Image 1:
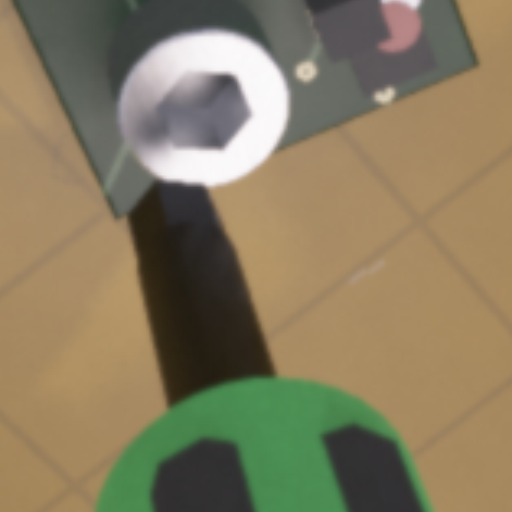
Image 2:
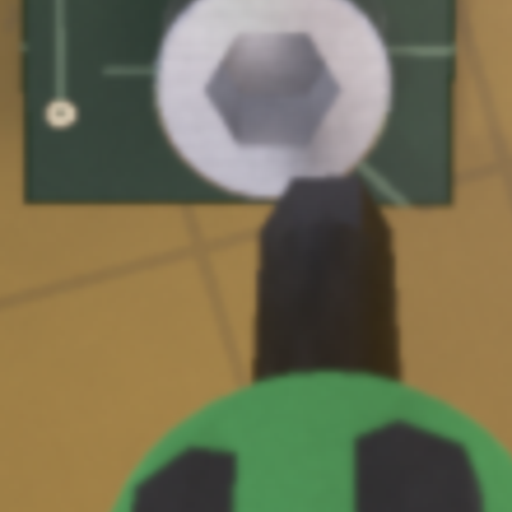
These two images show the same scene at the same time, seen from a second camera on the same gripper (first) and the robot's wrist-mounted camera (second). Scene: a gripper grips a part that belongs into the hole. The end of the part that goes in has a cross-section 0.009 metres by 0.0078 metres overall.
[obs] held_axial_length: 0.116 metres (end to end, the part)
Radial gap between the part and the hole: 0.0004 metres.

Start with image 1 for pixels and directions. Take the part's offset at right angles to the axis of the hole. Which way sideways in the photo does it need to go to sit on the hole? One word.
right
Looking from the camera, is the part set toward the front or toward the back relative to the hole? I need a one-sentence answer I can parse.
It is set toward the back.
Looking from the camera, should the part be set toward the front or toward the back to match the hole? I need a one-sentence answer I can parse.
It should be set toward the front.
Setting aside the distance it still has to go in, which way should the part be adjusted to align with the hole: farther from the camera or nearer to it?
Nearer
